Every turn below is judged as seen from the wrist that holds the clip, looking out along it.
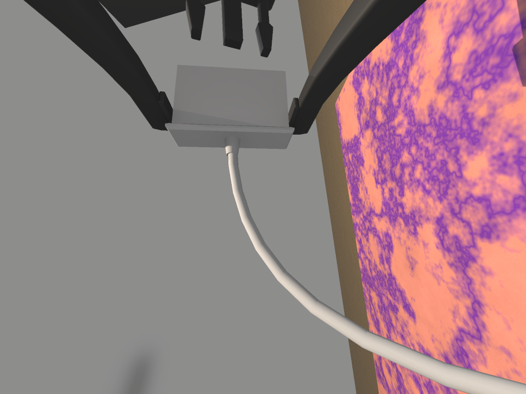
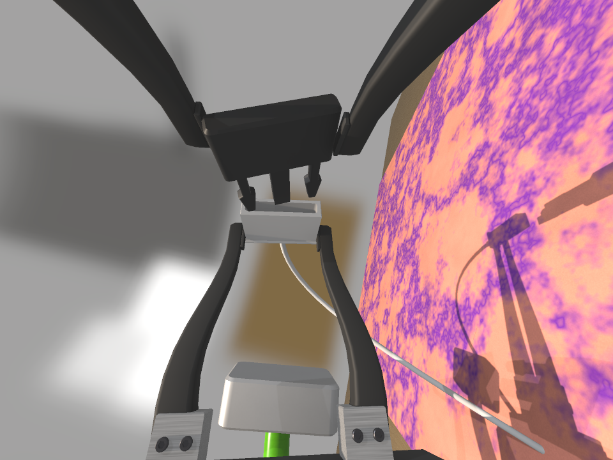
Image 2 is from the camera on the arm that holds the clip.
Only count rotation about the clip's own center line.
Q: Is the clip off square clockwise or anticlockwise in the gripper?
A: anticlockwise
